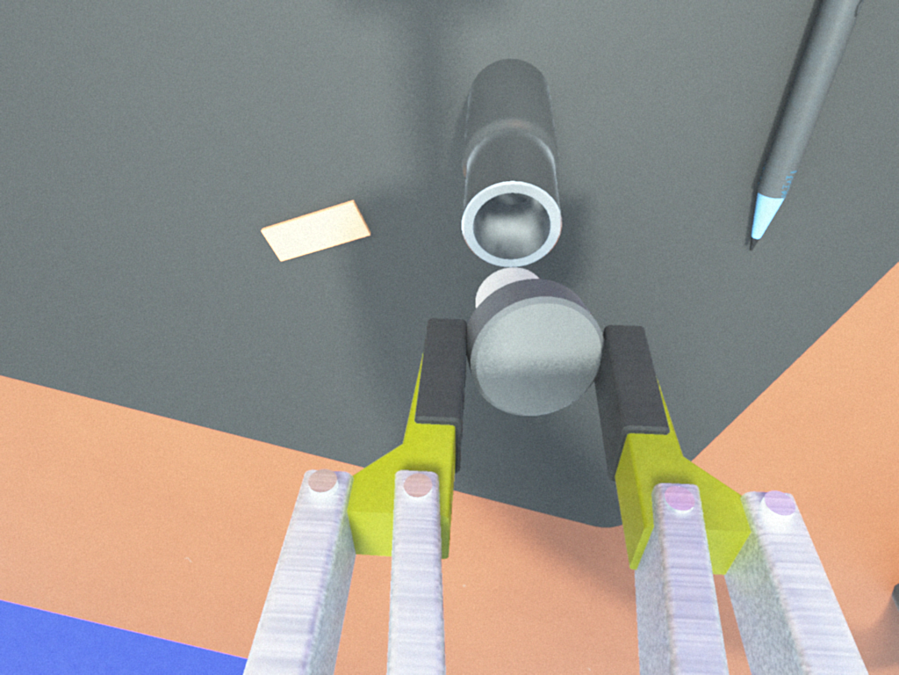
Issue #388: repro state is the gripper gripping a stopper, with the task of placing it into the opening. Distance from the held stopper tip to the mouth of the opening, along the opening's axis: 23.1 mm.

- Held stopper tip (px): [510, 300]
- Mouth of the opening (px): [511, 227]
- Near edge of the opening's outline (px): [511, 192]
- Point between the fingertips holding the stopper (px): [532, 349]
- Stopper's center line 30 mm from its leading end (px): [538, 360]
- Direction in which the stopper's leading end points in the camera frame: [-0.11, -0.47, 0.88]
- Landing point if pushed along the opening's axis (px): [509, 247]
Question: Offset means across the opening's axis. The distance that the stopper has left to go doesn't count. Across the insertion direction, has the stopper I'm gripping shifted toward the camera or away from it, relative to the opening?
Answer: It has shifted away from the camera.
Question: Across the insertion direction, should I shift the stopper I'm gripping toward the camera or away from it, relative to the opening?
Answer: I should shift it toward the camera.
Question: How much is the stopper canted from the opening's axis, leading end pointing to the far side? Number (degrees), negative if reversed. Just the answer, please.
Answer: 14
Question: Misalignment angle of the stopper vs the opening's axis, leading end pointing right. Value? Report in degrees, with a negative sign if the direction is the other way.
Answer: -11
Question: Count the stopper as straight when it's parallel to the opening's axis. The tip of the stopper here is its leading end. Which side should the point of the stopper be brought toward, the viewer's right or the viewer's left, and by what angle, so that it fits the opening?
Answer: The viewer's right, 11°
